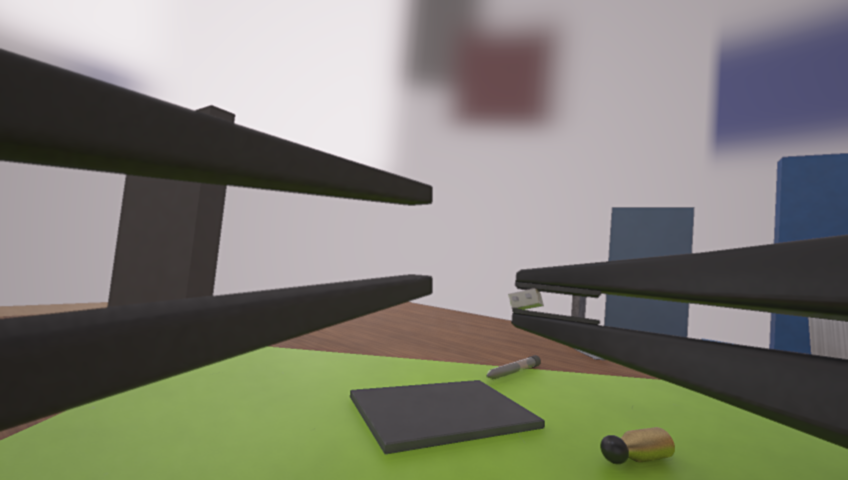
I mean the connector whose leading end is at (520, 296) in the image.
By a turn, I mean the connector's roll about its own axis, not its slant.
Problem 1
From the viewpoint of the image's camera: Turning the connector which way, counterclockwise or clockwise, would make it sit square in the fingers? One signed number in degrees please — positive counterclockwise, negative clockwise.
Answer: -18
